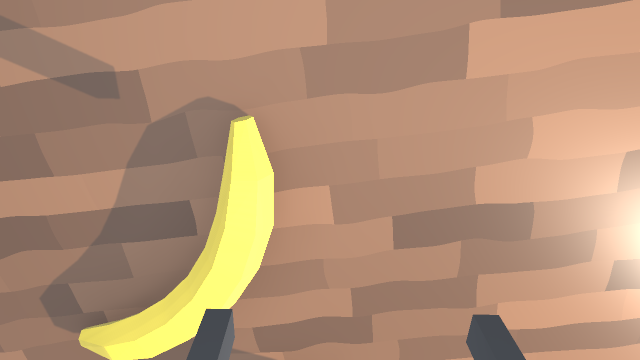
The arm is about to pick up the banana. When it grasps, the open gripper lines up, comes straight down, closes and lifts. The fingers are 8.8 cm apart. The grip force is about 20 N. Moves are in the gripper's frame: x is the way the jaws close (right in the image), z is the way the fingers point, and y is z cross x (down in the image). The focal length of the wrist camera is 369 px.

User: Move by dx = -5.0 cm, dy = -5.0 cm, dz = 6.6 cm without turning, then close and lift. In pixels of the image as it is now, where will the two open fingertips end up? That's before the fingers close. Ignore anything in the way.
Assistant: (153, 137) and (336, 142)

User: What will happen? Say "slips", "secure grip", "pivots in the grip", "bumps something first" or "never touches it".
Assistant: slips

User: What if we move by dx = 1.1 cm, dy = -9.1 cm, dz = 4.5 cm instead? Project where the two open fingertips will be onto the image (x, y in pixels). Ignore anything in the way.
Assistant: (272, 55) and (499, 62)

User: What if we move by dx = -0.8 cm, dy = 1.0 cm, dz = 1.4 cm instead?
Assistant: (223, 315) and (433, 319)
